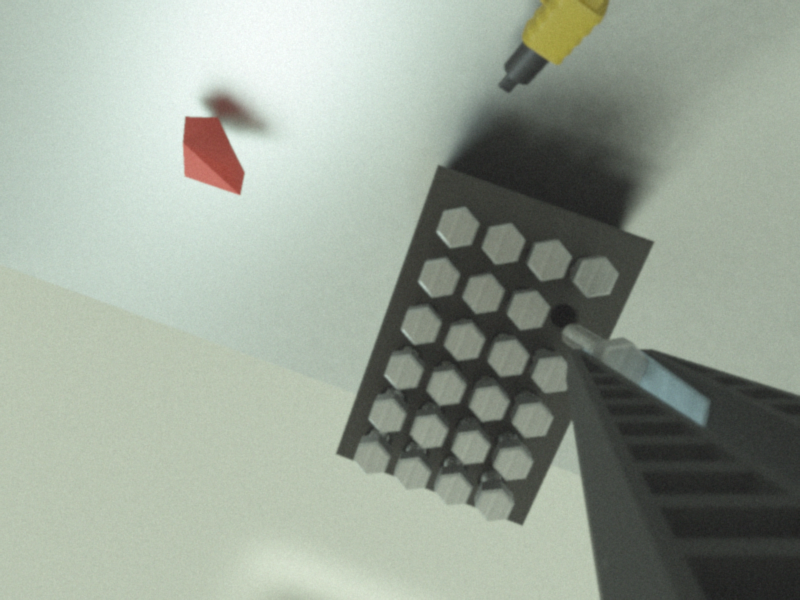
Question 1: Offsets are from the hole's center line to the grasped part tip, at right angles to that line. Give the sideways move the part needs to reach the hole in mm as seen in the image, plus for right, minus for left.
-0.7 mm
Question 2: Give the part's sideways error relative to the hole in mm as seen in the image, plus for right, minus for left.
+0.7 mm
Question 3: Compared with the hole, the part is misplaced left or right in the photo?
Right
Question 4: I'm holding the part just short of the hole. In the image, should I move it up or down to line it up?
up
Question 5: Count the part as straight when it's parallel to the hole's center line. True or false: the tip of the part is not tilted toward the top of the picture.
True
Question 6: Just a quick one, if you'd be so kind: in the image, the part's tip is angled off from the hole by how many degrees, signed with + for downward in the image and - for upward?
+2°
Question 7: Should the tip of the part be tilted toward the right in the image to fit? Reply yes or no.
yes
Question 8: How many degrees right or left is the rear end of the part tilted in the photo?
6° right.
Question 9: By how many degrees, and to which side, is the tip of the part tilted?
6° to the left
